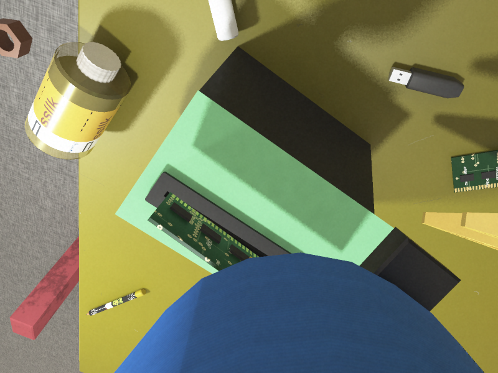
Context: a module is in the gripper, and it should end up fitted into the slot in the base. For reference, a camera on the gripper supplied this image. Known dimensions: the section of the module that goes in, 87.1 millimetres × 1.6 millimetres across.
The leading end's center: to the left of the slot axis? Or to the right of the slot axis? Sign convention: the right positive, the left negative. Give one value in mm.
2.0
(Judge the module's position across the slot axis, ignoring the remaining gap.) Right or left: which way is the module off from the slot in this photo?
It's off to the right.
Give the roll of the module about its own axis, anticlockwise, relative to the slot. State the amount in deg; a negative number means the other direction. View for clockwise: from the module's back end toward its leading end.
-3.2
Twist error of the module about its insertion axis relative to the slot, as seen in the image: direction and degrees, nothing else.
clockwise 3.2°
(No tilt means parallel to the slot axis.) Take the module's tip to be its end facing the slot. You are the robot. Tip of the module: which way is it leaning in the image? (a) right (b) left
a
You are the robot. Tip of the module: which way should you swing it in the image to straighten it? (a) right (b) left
b
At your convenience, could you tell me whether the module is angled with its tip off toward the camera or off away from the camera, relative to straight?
Toward
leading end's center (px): (252, 254)
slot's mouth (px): (244, 244)
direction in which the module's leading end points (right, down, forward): [0.00, -0.22, 0.98]
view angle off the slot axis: 18.6°
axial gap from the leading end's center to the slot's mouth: 18.8 mm
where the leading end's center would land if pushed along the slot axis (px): (248, 240)
